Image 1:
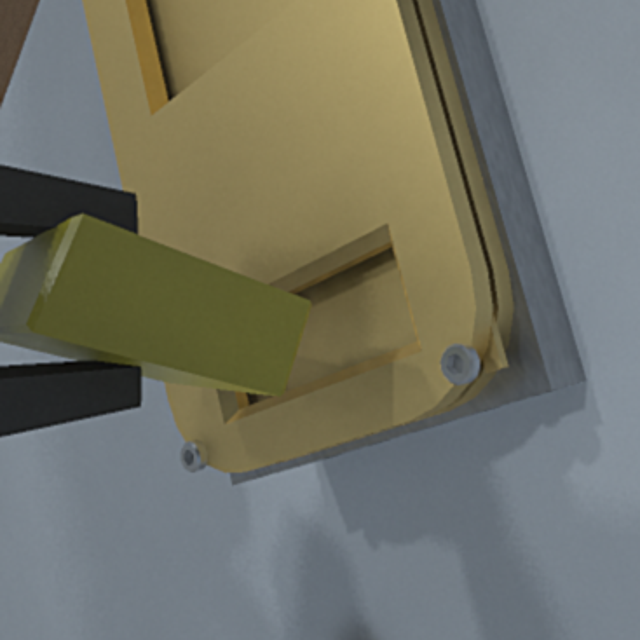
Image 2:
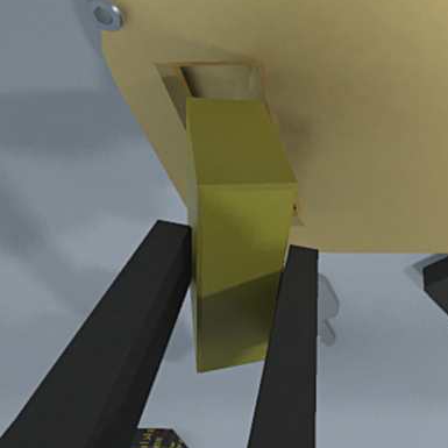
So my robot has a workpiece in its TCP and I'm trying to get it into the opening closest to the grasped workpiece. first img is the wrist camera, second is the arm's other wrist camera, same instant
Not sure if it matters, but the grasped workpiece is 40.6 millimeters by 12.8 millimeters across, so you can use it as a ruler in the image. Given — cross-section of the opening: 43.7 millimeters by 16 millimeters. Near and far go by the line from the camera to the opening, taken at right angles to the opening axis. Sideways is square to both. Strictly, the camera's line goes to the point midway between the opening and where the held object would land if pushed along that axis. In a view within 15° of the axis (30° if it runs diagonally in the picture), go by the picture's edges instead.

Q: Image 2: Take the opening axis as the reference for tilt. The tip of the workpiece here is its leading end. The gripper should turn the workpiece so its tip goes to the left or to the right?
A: So the tip goes to the right.
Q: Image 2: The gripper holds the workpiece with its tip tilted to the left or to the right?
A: The tip is tilted to the left.
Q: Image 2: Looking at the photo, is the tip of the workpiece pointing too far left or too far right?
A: It's pointing too far left.
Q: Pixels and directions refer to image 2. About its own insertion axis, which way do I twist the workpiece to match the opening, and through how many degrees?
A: Counterclockwise, through 18.2 degrees.
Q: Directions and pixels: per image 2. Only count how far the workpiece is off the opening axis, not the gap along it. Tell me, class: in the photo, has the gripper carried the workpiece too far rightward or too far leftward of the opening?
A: It has carried it too far leftward.
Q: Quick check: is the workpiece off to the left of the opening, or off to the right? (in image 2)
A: It's off to the left.
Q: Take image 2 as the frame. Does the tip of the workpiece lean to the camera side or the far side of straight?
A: It leans to the far side, by 18.2°.
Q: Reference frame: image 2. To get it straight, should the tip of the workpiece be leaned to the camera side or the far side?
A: Lean it 18.2° to the camera side.
